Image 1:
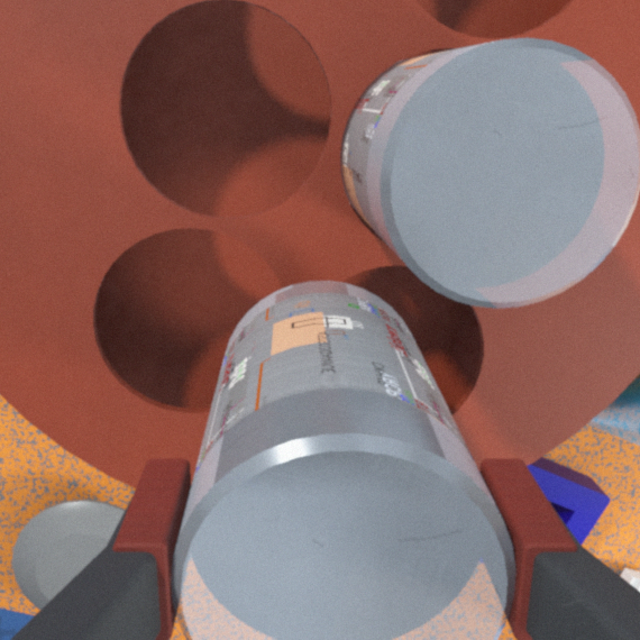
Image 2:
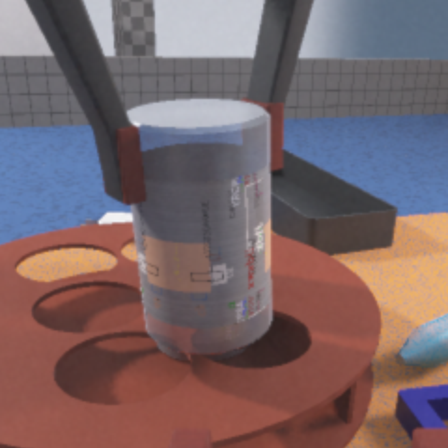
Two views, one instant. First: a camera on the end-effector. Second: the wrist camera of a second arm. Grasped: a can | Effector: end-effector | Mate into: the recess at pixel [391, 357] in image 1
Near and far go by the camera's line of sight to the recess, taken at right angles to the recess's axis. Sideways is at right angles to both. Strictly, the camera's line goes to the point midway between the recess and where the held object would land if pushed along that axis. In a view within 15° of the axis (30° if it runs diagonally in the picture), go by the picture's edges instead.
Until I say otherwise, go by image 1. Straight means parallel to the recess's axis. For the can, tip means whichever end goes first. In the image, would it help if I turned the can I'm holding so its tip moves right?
No

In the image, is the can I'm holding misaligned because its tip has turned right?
Yes

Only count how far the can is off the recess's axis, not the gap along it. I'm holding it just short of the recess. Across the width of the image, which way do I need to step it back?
To the right.

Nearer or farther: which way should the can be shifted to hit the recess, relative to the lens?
Farther

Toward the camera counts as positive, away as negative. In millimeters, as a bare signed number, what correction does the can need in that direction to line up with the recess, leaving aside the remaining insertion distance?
-10
